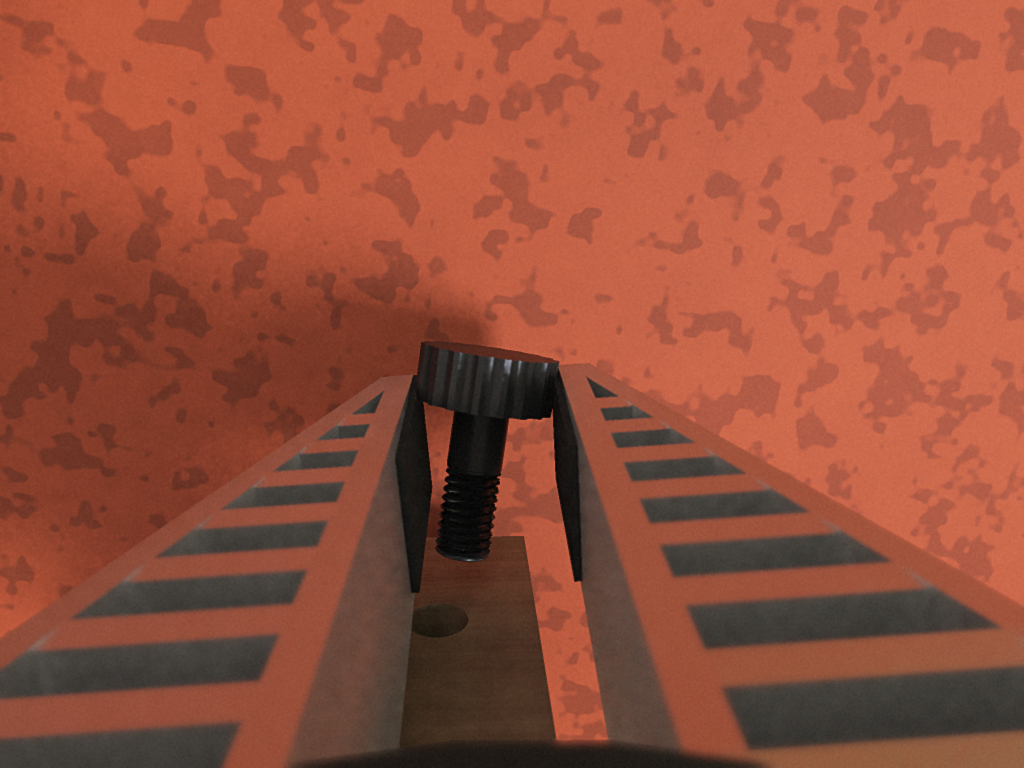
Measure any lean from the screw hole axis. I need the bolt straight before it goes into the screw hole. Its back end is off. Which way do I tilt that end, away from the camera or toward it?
Toward the camera.
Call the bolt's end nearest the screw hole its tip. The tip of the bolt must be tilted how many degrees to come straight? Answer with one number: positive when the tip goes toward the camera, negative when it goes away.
-9°
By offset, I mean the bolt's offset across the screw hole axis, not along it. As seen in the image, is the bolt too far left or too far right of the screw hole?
Too far right
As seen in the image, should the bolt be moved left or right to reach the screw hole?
Left
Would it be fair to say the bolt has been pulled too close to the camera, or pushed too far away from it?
pushed
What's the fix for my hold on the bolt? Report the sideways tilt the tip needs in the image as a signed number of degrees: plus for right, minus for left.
8°
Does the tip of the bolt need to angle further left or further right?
Further right
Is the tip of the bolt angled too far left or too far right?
Too far left
